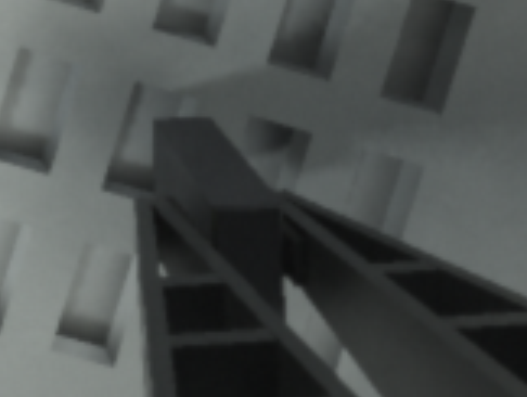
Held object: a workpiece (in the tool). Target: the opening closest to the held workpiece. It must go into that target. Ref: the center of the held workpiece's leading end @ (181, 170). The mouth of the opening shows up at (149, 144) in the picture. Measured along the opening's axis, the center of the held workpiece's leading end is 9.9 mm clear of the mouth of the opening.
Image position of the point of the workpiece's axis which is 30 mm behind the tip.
(234, 249)

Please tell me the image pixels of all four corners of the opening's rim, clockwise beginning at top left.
(135, 80), (199, 99), (164, 208), (100, 190)

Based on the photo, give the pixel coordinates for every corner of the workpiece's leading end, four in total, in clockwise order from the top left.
(154, 120), (206, 118), (209, 220), (157, 221)

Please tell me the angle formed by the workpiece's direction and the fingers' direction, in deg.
5 degrees

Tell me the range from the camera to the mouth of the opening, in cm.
22.0 cm

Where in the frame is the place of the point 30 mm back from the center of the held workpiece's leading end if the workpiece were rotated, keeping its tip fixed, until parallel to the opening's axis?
(251, 254)

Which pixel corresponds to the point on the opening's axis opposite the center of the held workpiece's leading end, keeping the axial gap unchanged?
(167, 167)

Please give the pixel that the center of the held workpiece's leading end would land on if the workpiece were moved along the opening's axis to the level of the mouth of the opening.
(163, 147)

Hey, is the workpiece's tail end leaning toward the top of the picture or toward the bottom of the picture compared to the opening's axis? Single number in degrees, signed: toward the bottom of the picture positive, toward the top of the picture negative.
-1

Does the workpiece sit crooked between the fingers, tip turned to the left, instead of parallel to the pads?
No

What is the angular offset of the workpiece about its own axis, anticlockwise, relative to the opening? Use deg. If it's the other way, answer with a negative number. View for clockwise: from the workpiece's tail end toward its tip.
19

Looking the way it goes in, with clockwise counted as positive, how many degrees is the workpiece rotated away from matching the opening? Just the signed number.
-19

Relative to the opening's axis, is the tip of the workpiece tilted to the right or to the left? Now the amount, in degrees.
Right, 4 degrees

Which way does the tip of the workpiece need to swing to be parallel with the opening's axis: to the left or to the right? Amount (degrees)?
Left, 4 degrees
